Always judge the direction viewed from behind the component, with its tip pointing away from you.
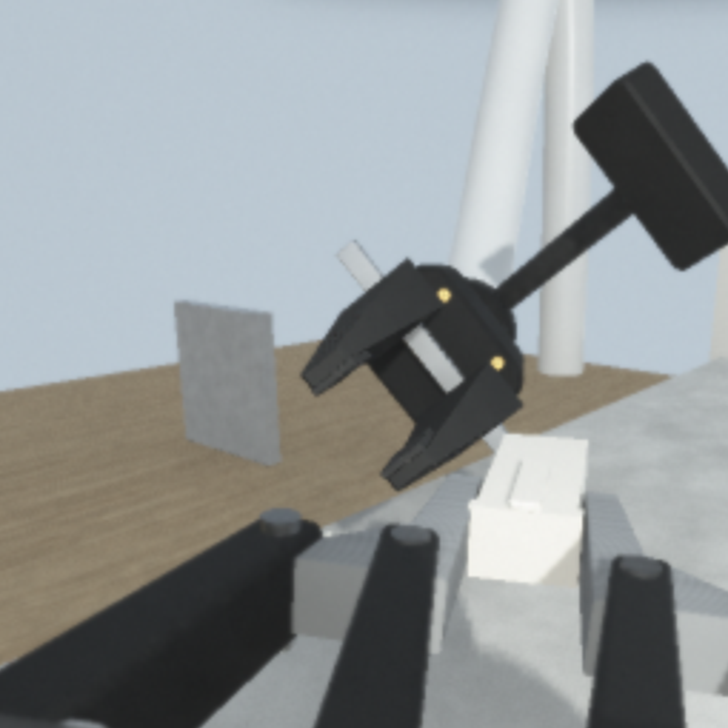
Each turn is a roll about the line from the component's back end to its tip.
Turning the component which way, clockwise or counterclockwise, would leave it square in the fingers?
clockwise
